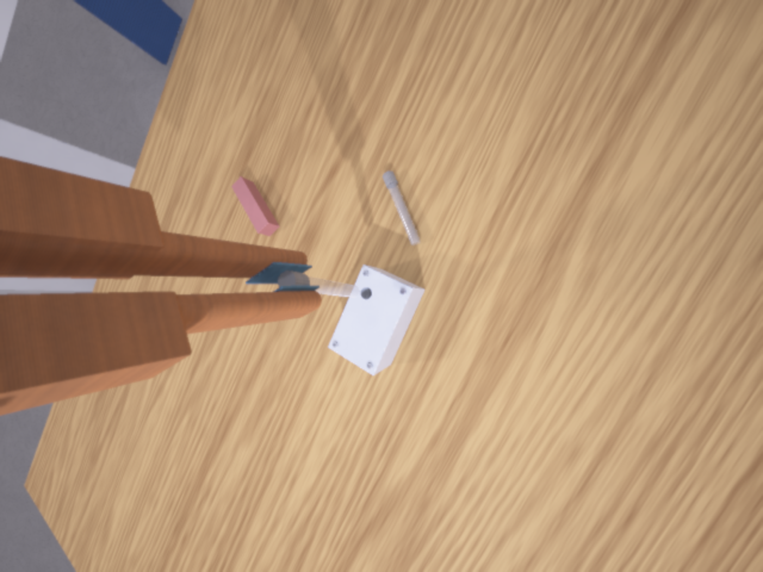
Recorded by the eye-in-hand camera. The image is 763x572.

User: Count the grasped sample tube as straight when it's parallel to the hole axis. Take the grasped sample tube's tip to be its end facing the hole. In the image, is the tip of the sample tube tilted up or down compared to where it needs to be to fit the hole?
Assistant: down
